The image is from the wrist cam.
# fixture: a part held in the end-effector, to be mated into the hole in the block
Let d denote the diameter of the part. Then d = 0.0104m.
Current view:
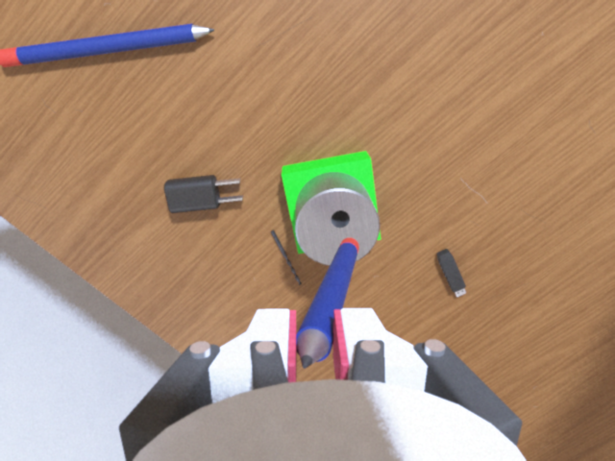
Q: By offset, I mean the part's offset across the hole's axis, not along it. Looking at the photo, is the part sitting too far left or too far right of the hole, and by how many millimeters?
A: Too far right, 1.1 mm
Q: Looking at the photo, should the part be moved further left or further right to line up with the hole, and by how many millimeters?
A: Further left, 1.1 mm
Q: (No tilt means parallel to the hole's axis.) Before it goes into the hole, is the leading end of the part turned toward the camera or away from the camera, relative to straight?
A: away
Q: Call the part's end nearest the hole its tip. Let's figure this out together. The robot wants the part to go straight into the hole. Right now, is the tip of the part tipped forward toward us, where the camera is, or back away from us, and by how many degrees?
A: Back away from us, 15 degrees.
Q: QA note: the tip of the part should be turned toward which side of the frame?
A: Left
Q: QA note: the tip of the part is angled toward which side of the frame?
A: Right
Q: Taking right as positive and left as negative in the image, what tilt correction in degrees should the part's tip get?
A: -8°
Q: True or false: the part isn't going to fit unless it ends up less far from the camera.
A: True
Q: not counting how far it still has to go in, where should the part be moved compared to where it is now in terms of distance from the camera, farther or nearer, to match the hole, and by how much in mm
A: nearer, 3.1 mm
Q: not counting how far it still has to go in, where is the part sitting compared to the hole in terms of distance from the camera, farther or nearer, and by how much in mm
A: farther, 3.1 mm
